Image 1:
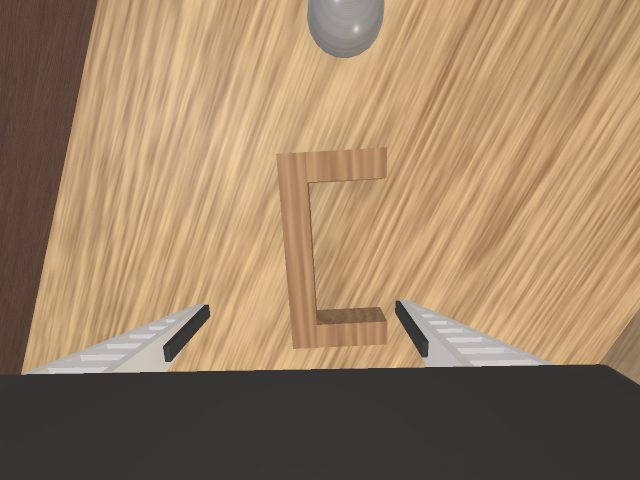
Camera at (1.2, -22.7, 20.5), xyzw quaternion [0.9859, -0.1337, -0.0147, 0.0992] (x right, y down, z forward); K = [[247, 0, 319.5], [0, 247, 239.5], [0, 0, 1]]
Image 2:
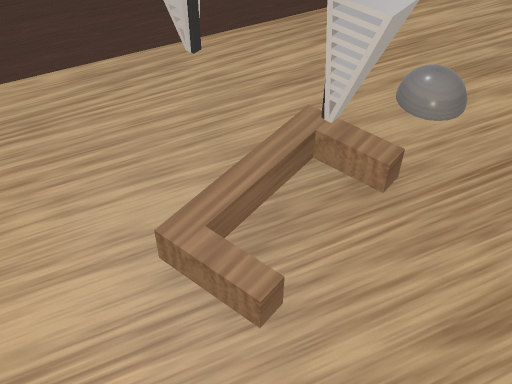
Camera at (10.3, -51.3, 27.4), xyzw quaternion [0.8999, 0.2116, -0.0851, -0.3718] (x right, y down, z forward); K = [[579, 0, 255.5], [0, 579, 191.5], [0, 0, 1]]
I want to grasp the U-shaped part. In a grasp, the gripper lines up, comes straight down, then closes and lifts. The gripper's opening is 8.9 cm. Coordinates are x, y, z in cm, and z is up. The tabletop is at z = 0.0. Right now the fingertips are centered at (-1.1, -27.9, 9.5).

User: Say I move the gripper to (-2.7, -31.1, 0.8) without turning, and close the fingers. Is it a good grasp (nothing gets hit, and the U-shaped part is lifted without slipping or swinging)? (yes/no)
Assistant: yes
